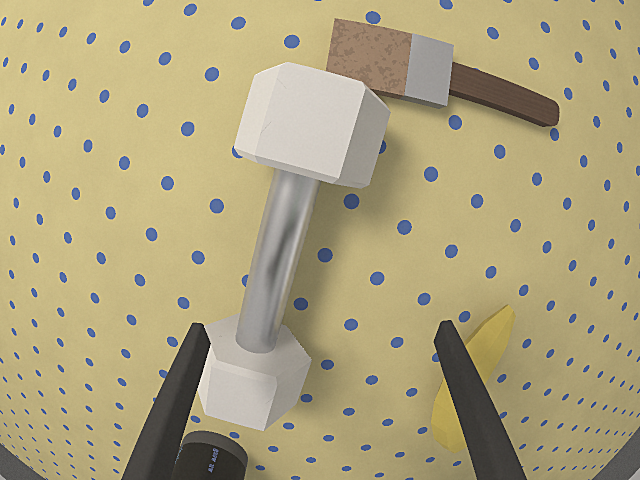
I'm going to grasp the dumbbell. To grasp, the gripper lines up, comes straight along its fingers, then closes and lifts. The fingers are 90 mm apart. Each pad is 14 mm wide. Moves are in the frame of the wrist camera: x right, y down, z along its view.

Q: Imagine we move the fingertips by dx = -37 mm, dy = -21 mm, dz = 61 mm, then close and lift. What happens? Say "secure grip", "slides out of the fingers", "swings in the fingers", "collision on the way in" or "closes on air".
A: swings in the fingers

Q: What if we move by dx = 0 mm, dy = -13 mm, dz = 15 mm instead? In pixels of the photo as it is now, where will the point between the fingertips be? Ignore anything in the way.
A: [321, 298]
